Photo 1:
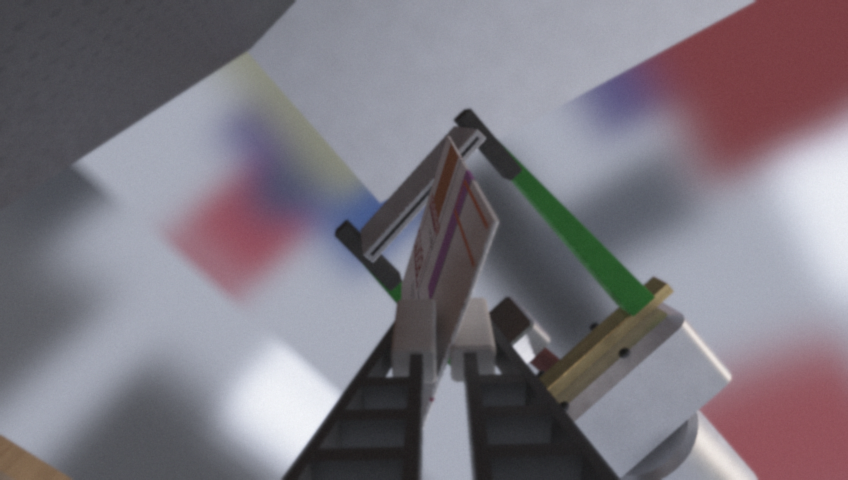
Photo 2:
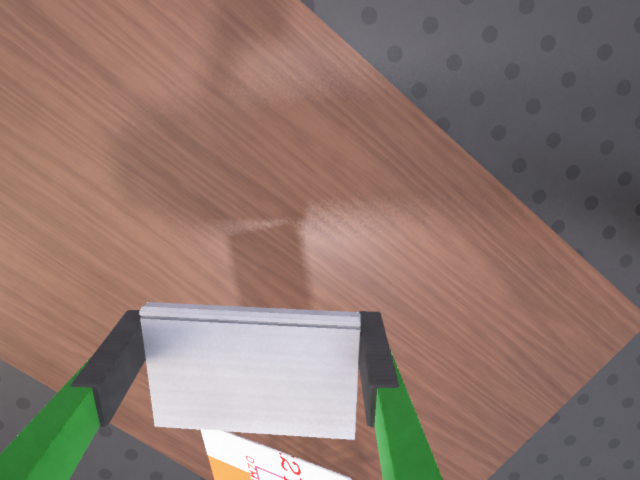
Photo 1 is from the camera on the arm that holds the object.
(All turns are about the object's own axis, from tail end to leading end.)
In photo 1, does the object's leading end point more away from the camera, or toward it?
away
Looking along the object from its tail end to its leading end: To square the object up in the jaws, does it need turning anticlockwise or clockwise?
anticlockwise
